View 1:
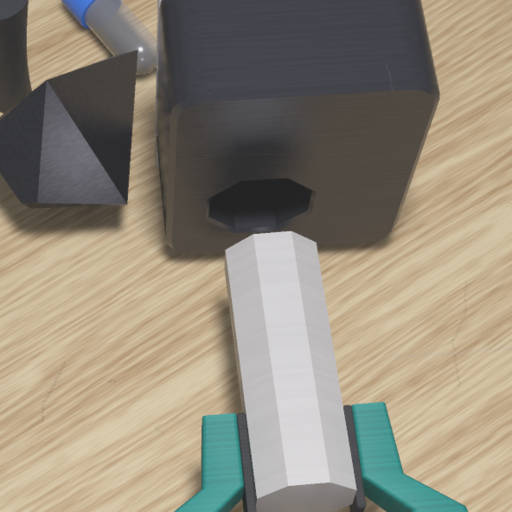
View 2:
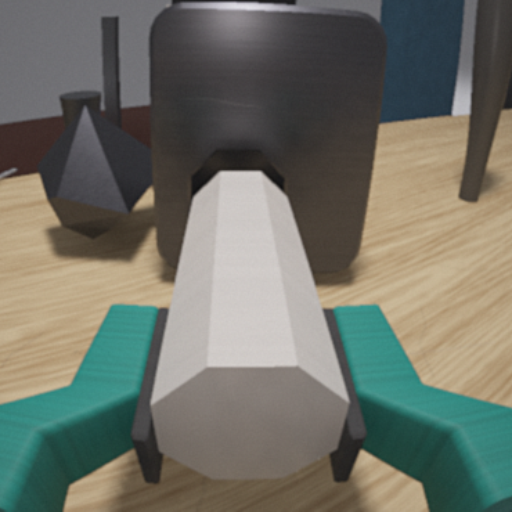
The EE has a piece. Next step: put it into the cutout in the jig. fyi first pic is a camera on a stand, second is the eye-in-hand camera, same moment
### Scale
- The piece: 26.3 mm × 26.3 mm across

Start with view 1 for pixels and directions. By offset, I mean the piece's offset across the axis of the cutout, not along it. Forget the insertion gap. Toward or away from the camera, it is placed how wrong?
Too much toward the camera
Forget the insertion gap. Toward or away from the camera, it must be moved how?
Away from the camera
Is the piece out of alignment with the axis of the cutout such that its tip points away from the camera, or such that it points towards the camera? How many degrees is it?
Away, 2.6°
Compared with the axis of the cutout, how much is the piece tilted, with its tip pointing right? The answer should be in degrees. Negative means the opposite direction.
-0.7
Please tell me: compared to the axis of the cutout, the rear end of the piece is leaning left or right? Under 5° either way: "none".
none
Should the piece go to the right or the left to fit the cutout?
It should go to the left.
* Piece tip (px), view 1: [269, 255]
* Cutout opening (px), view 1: [260, 206]
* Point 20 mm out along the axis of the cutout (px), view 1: [267, 266]
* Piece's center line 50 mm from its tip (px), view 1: [292, 413]
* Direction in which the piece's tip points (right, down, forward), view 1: [-0.08, -0.87, 0.49]
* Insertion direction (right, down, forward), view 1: [-0.07, -0.89, 0.45]
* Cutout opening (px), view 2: [237, 196]
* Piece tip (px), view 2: [240, 215]
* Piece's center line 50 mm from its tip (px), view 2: [245, 324]
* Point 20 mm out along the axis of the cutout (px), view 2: [237, 225]
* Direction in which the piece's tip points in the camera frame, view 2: [-0.01, -0.33, 0.94]
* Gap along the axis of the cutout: 0.0174 m
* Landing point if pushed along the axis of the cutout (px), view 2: [239, 191]
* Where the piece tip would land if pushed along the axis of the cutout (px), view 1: [262, 203]
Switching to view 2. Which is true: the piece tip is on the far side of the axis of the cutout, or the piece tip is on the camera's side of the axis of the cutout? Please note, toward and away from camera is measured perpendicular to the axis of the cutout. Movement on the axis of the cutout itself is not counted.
Camera's side
